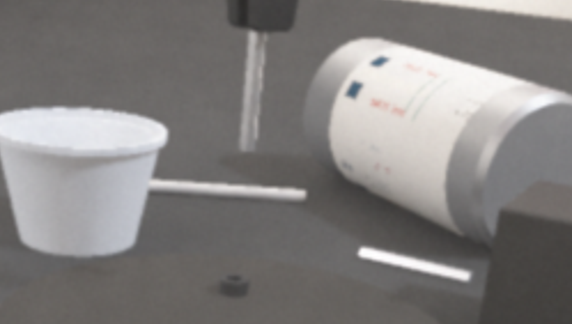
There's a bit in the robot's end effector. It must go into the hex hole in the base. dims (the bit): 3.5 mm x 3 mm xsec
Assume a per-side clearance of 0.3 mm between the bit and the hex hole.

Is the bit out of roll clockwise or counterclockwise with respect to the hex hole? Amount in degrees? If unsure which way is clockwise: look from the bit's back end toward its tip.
Unclear from this view: somewhere between 72 degrees clockwise and 5 degrees clockwise. A closer look or another angle would help.
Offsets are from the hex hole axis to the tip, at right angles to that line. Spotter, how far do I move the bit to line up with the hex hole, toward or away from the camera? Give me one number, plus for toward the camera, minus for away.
-4.0 mm
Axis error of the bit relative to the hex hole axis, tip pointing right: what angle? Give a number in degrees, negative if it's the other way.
-1
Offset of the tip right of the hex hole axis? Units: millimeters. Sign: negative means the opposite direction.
+0.7
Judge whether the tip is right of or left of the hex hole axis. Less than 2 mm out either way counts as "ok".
ok
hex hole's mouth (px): [234, 278]
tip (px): [246, 151]
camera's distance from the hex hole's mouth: 26.4 cm
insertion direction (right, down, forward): [-0.07, 0.88, 0.47]
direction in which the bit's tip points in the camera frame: [-0.08, 0.87, 0.49]
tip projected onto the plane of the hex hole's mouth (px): [236, 284]
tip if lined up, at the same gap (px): [244, 146]
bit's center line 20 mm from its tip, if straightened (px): [254, 53]
